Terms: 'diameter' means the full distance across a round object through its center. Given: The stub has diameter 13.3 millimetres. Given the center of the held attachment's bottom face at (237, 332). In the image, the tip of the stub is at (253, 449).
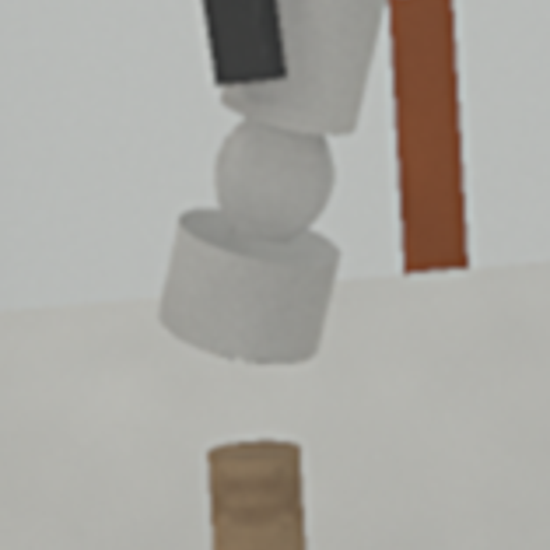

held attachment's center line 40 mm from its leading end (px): (299, 64)
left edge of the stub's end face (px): (207, 452)
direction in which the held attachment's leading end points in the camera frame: [-0.22, 0.96, 0.17]
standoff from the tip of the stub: 16.5 mm
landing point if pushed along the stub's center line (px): (244, 447)
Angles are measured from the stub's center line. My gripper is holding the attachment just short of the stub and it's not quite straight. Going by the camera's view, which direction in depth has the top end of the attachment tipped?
Toward the camera
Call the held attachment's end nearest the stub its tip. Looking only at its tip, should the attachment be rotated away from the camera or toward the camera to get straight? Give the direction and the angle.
Toward the camera, 12°
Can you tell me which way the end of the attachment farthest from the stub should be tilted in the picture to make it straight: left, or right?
Left
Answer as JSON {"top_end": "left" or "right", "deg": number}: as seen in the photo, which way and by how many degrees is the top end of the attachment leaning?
{"top_end": "right", "deg": 15}
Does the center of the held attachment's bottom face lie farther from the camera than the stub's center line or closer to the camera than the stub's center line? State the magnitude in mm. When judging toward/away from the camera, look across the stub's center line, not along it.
Hard to tell from this view: probably between 2.0 mm closer and 9.0 mm farther. I'd look again from closer, or from another side.
